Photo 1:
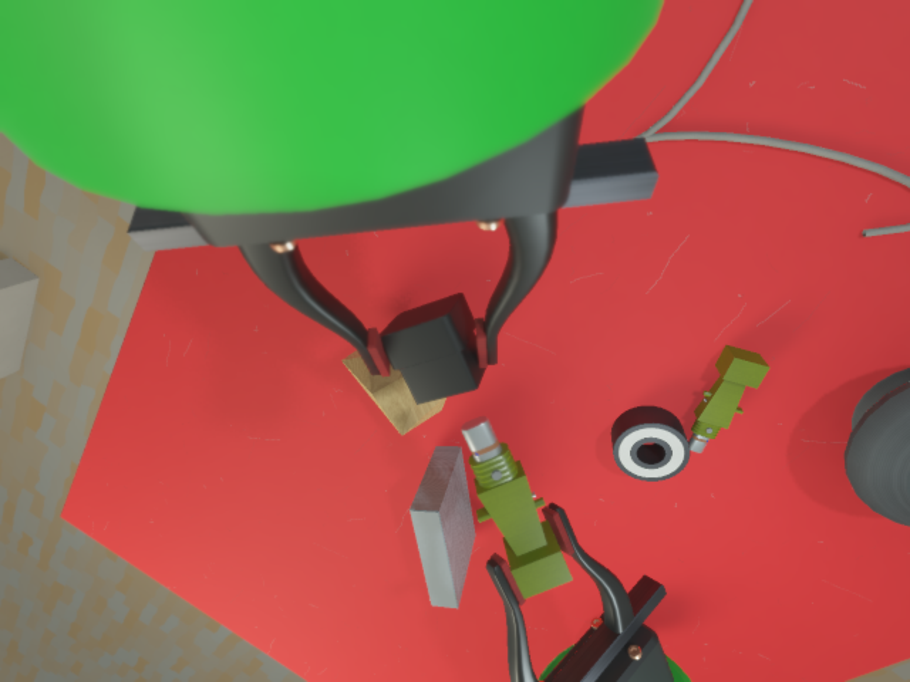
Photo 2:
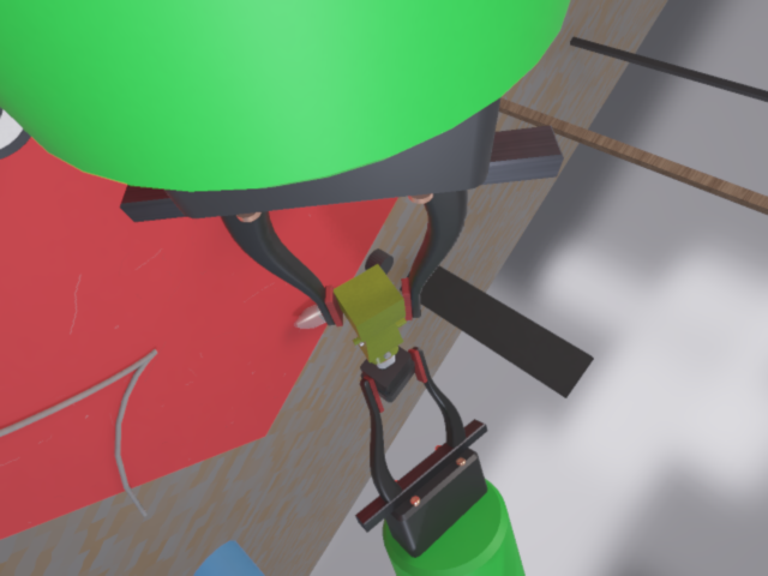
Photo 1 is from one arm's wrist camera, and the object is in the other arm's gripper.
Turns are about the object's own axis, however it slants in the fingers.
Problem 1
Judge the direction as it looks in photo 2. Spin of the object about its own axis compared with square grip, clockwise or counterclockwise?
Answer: Counterclockwise
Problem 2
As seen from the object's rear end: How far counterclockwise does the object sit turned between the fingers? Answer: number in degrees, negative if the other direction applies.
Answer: 29
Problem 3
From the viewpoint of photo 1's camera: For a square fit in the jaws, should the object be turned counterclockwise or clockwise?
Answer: Counterclockwise
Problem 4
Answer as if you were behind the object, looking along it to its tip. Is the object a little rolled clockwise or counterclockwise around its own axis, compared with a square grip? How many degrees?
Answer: Counterclockwise, 29 degrees
